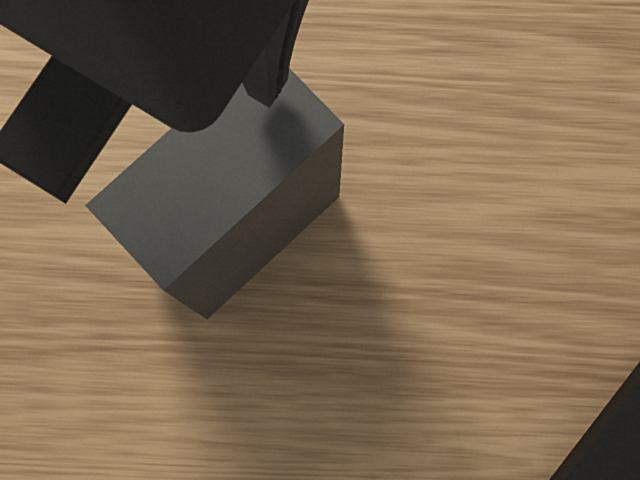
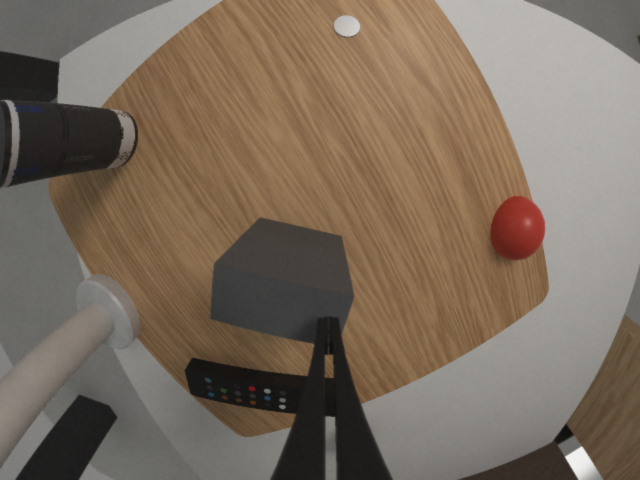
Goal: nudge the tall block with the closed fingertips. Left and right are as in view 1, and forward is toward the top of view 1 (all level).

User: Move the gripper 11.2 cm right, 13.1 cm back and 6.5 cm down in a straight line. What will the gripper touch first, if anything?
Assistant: The tall block
